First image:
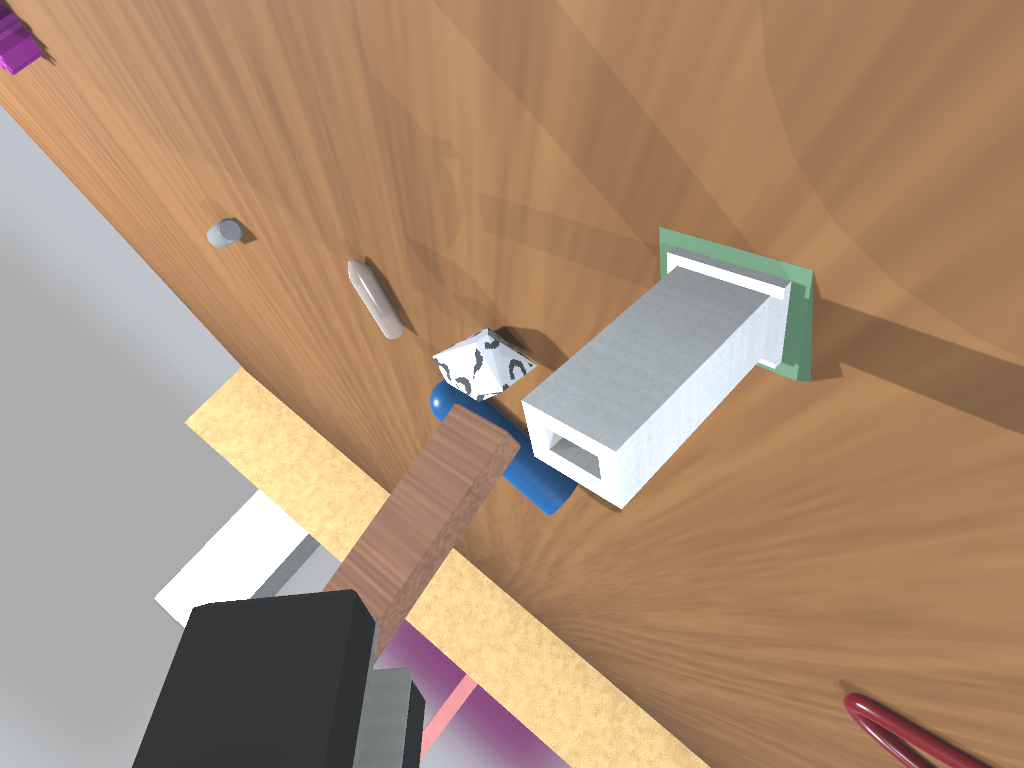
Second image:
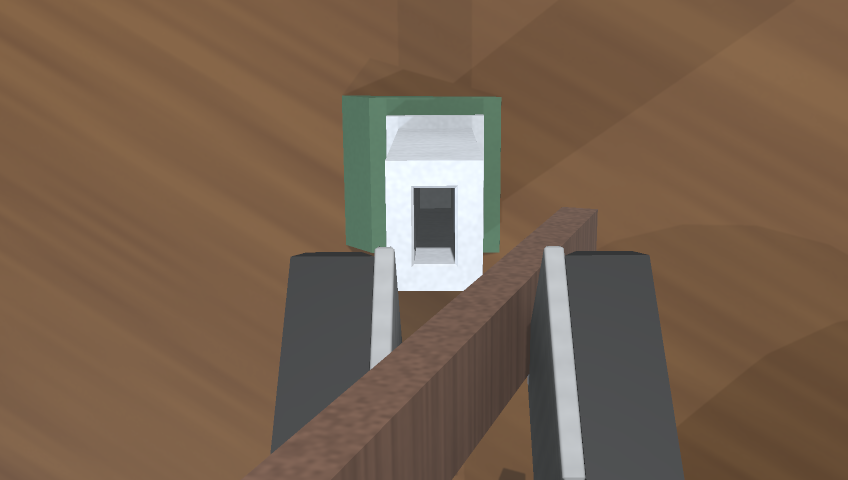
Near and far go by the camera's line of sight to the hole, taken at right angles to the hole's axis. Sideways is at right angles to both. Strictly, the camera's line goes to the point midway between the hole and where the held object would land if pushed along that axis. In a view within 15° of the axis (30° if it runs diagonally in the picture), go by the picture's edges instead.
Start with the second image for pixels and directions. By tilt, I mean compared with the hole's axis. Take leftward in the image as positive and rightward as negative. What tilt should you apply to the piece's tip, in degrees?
21.1°
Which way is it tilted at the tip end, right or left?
right
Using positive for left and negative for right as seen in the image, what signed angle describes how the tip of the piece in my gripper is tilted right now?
-21.1°
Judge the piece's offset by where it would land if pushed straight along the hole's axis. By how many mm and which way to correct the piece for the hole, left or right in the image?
16.2 mm left
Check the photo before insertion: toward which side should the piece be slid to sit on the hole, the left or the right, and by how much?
The left, 16.2 mm
